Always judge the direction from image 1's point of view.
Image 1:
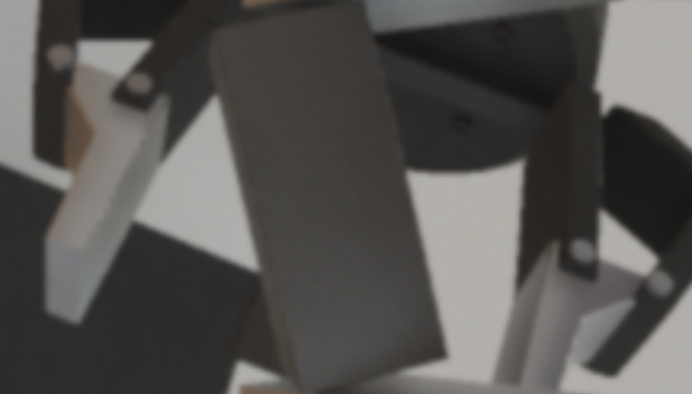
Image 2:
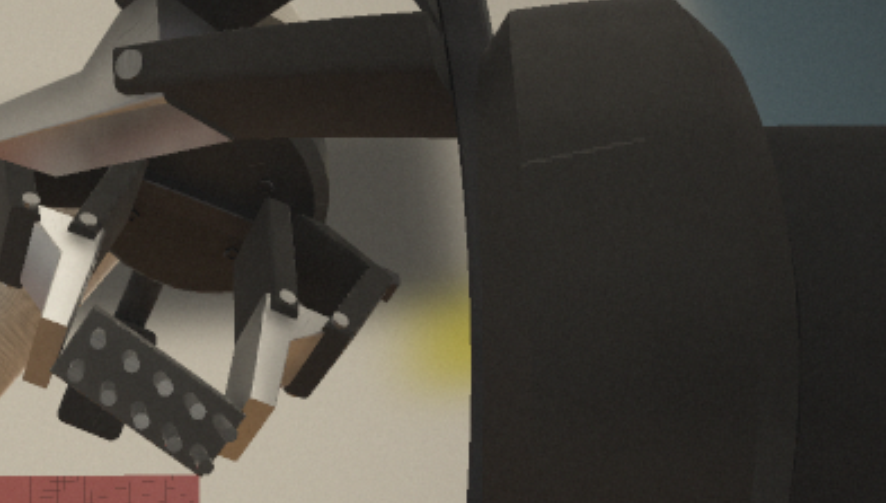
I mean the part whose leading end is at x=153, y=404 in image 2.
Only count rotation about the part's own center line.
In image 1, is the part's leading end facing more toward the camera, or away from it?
away
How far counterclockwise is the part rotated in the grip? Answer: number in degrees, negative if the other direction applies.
14
